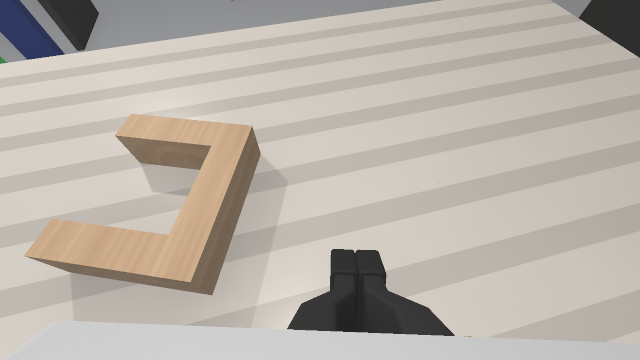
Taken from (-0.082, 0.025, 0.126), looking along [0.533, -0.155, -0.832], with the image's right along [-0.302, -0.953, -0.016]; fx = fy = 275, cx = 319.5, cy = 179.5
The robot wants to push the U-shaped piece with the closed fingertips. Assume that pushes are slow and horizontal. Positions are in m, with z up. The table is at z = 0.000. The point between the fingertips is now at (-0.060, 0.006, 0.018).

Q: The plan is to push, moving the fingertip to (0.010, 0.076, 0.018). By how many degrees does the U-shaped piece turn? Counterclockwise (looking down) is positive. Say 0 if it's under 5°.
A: 0

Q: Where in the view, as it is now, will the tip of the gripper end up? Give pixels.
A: (161, 179)

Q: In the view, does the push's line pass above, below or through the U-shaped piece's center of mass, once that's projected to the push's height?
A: Through it
